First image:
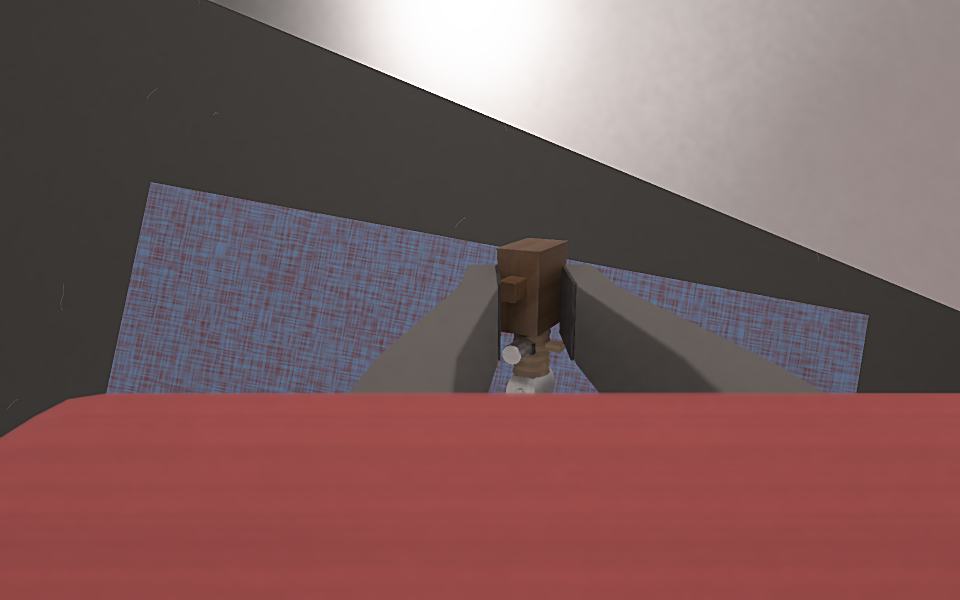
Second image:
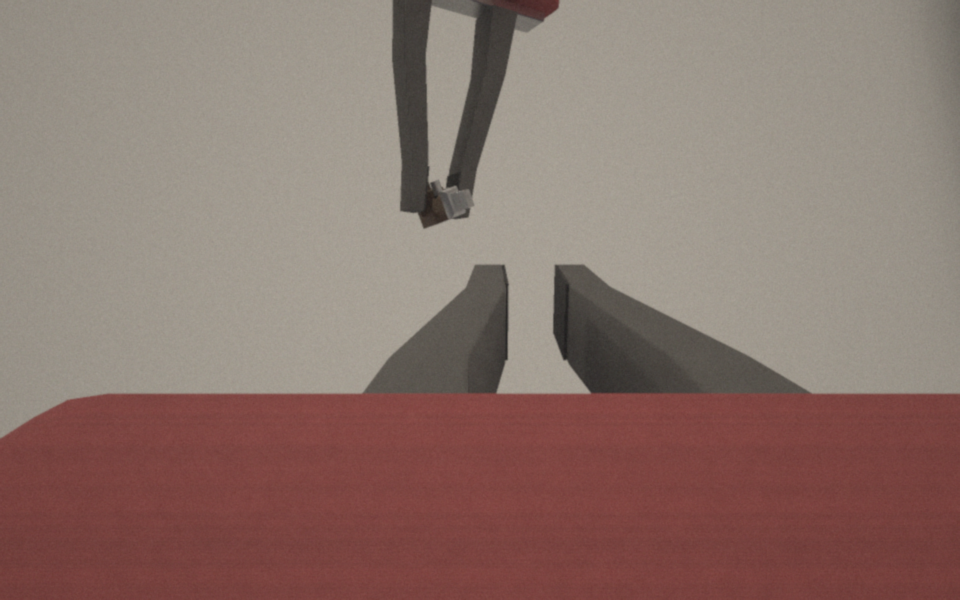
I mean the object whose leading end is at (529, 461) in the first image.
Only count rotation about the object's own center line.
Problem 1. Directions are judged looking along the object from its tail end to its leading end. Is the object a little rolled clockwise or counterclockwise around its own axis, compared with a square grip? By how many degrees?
clockwise, 27.7 degrees
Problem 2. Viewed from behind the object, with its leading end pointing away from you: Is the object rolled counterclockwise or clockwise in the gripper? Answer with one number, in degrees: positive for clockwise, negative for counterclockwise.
27.7
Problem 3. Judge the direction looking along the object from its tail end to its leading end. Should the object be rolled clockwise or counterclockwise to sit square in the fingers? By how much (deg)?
counterclockwise, 27.7 degrees
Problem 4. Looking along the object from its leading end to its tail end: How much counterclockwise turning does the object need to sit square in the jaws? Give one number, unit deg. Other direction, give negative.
-27.7
